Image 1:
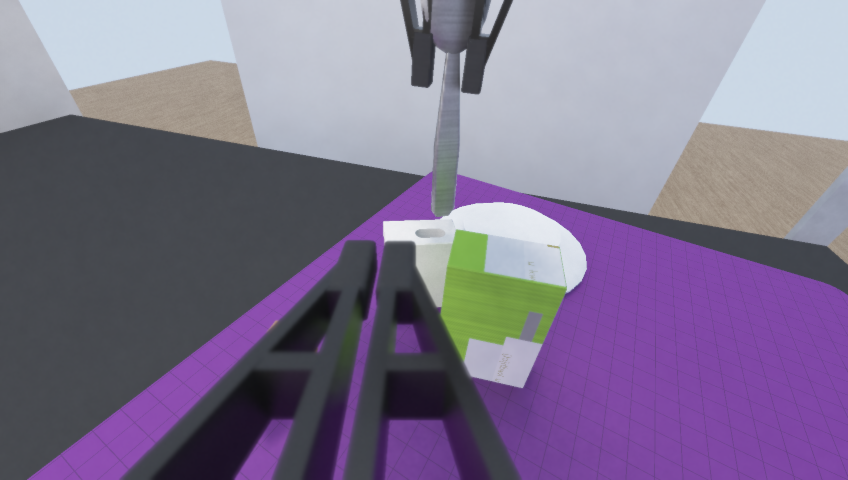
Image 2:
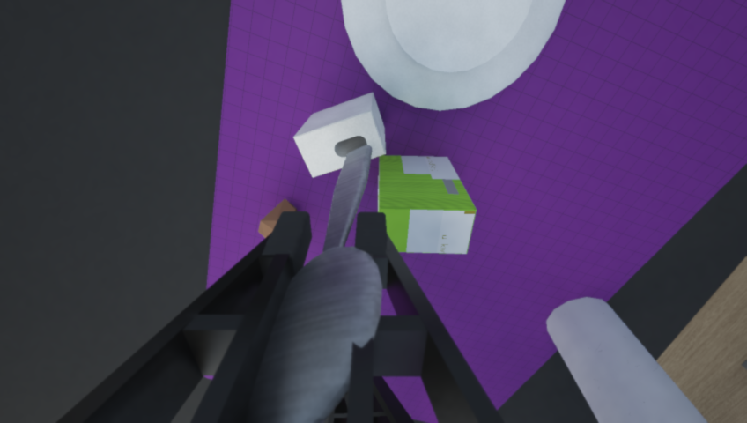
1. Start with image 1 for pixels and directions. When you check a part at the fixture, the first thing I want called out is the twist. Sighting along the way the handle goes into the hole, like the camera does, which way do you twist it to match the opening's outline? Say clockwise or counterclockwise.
clockwise

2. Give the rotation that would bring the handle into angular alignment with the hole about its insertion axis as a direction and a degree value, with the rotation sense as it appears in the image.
clockwise 6 deg

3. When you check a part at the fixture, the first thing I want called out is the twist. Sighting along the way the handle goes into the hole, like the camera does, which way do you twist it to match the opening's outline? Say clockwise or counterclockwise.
clockwise

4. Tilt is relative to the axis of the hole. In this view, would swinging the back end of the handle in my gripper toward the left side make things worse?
Yes

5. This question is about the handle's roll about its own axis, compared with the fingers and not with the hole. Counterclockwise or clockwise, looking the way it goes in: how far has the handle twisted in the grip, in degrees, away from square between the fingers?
counterclockwise, 26 degrees

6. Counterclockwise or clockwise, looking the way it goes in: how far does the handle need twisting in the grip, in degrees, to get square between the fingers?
clockwise, 26 degrees

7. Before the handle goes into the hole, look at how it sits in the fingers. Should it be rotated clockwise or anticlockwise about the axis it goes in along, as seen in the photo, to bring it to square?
It should be rotated clockwise.

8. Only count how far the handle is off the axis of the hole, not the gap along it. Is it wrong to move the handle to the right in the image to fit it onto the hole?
Yes

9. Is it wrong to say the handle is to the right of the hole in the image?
No

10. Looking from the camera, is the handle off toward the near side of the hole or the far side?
Far side

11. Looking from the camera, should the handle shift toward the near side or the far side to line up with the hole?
Near side
